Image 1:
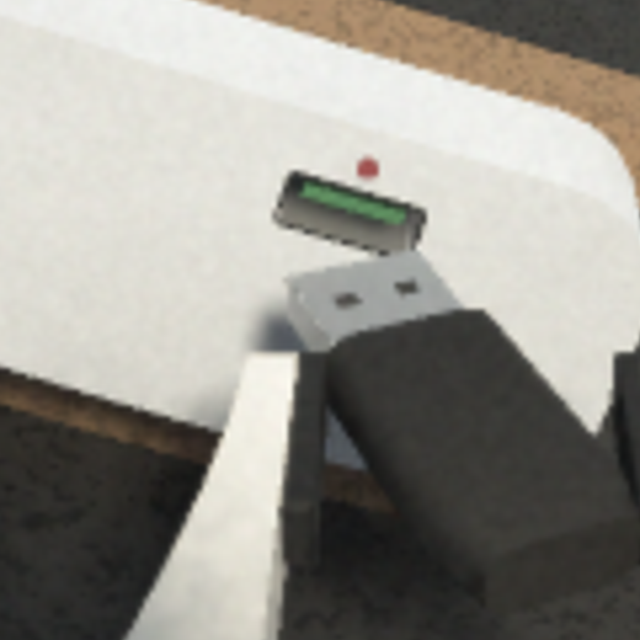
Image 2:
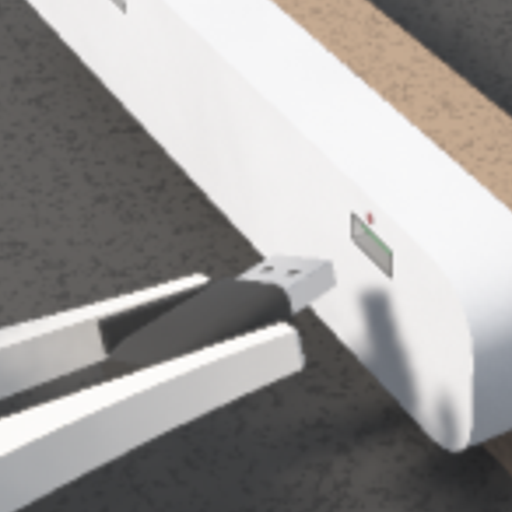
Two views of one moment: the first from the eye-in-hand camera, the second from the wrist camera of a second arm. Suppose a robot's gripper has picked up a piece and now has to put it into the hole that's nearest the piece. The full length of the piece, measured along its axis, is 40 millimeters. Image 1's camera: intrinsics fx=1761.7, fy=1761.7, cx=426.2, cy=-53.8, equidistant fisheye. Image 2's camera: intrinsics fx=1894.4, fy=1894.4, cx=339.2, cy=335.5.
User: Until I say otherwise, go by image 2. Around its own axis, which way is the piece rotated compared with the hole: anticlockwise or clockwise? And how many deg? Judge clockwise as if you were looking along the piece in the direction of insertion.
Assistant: Anticlockwise, 18°
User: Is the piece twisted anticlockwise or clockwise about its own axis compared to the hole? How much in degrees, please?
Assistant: Anticlockwise, 18°
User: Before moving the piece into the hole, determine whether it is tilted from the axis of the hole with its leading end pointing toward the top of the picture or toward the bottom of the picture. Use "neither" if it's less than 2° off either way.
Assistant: Up
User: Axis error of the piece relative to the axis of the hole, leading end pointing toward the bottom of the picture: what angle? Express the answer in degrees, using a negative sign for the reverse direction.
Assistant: -10
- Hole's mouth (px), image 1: x=350, y=216
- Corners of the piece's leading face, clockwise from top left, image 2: x=275, y=253, x=332, y=259, x=338, y=285, x=281, y=279
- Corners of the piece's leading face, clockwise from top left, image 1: x=285, y=274, x=417, y=246, x=417, y=291, x=287, y=319
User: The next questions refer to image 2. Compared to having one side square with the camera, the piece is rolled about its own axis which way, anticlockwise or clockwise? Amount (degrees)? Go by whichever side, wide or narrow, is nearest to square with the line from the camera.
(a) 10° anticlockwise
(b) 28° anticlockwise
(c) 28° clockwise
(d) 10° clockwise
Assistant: c
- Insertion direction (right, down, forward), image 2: [0.87, -0.33, 0.37]
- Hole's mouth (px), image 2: x=371, y=245
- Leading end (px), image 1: x=352, y=283
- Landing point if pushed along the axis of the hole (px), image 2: x=373, y=245
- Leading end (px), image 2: x=306, y=269
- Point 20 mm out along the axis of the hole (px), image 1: x=340, y=333
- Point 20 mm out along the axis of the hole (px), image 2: x=260, y=284
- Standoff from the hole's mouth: 12 mm
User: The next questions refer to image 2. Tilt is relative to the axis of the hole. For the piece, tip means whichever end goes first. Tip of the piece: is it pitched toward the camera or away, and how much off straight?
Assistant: Away, 21°
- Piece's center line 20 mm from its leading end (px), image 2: x=222, y=323
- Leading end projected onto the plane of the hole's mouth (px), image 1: x=357, y=215
